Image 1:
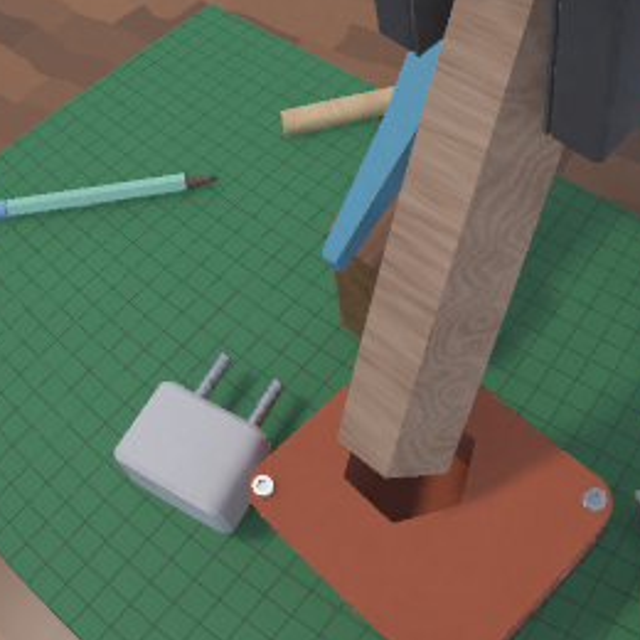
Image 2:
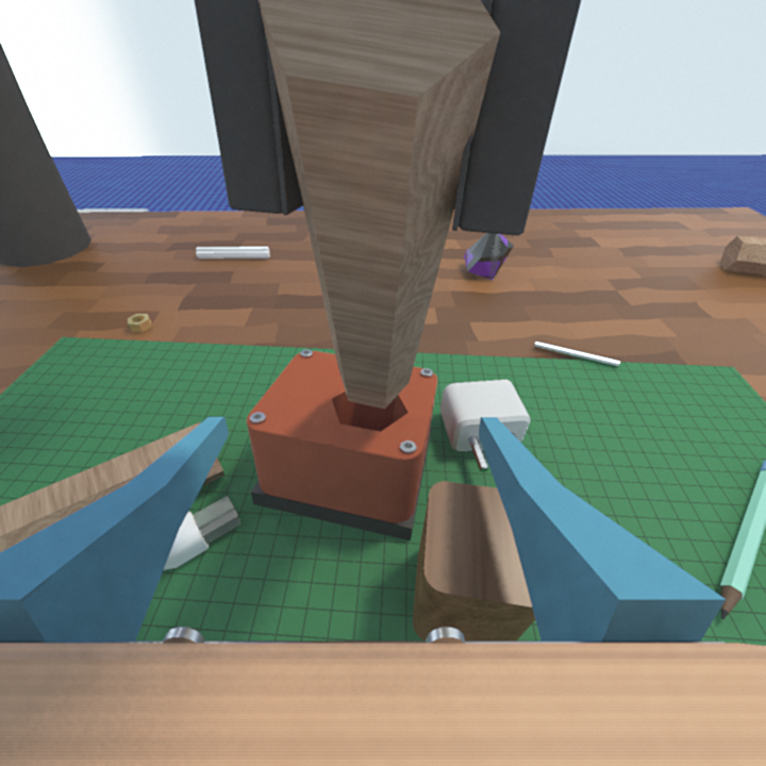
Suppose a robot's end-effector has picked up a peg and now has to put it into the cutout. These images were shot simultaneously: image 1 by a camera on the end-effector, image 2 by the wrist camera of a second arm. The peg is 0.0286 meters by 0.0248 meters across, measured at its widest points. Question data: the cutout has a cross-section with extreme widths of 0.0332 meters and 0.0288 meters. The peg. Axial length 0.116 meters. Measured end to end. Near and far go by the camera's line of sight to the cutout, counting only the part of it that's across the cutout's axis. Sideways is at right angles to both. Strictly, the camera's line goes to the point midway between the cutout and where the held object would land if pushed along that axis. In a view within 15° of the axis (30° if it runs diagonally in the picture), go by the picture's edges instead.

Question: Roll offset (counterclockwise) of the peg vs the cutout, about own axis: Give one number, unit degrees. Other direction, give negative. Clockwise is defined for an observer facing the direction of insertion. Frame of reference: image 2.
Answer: +2

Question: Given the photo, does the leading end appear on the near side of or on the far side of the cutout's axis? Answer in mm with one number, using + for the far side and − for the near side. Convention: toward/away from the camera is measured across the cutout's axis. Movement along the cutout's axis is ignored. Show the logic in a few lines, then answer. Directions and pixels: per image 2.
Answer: Image 2: leading end at (373, 375), cutout at (369, 405)
Image 1: leading end at (398, 436), cutout at (409, 459)
Let g be the gap along the axis, d the offset away from image 2's camera, and s the offset to the right in image 2
s ≈ 1.2 mm
In image 2 it looks 11.9 mm out along the axis: 0.78 g + 0.62 d = 11.9
In image 1 it looks 5.7 mm out along the axis: 0.3 g - 0.61 d + 0.73 s = 5.7
Solving: g = 15.5 mm, d = -0.3 mm
Answer: -0.3

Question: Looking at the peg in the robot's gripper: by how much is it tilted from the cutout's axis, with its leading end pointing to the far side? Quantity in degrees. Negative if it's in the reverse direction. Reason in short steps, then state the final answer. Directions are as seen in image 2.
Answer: If it were straight, the peg would be seen about 56° from end-on
It's seen about 21° from end-on
Its rear end leans 56 - 21 = 35° to the near side, so its leading end points to the far side
Answer: +35
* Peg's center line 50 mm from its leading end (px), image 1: (456, 246)
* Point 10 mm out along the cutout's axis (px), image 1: (404, 447)
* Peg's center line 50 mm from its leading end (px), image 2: (374, 309)
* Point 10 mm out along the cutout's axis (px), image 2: (370, 386)
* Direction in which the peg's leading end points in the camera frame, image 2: [-0.01, 0.32, 0.95]
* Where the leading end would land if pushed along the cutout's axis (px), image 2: (372, 406)
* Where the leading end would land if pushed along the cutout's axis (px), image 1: (405, 456)
